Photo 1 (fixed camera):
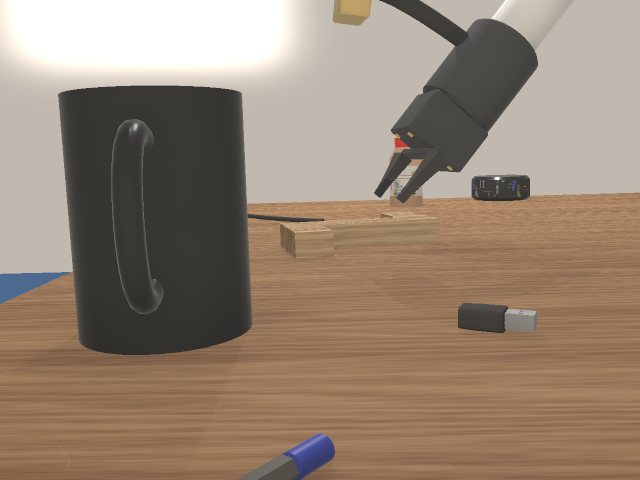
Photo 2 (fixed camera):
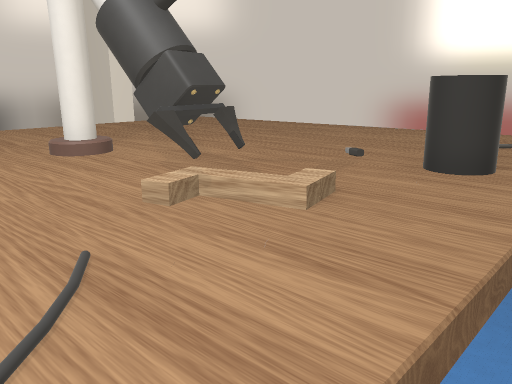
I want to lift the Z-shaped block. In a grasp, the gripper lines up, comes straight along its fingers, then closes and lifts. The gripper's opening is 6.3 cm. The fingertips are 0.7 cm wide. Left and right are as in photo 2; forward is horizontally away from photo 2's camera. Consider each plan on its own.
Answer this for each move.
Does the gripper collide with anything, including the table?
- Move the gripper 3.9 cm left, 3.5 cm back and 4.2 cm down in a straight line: Yes.
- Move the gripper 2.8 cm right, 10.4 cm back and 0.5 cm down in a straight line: No.
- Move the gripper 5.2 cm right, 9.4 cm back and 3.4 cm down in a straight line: Yes.
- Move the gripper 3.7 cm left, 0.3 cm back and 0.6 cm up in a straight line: No.
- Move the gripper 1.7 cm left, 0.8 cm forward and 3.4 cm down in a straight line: Yes.
